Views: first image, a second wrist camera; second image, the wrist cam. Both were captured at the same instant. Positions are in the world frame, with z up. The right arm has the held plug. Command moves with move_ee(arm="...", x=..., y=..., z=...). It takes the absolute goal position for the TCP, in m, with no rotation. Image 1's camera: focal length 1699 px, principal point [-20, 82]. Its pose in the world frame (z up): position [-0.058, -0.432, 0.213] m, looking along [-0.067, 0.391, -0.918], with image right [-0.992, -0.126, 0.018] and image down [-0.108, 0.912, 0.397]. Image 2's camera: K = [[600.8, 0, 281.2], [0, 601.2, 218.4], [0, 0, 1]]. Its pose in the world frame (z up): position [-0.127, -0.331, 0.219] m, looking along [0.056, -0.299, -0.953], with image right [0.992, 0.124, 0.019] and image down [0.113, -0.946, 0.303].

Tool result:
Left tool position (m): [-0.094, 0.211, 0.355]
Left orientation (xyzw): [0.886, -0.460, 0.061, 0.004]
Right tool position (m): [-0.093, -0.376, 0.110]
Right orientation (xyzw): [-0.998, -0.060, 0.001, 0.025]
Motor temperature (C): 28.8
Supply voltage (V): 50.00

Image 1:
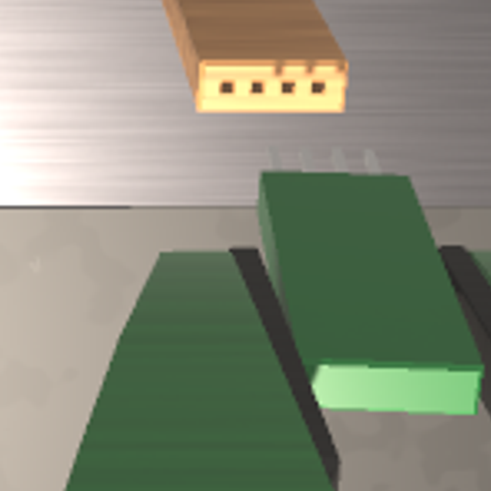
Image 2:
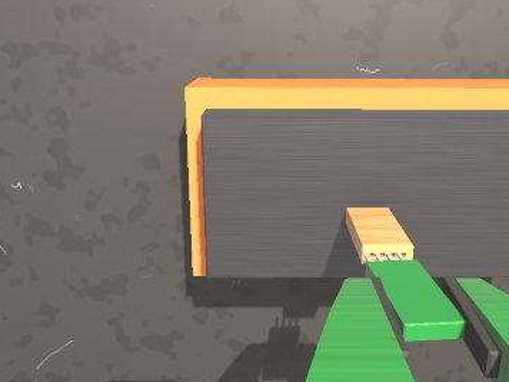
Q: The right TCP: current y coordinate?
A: -0.376

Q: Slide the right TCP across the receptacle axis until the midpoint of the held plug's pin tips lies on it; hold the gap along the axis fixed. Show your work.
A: Now at [-0.093, -0.376, 0.110]
Move by [0.003, -0.002, 0.000]
x: -0.093 + 0.003 = -0.090
y: -0.376 - 0.002 = -0.378
z: 0.110 + 0.000 = 0.110
So: move_ee(arm="right", x=-0.090, y=-0.378, z=0.110)

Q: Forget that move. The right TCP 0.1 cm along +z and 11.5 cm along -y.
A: move_ee(arm="right", x=-0.093, y=-0.491, z=0.111)
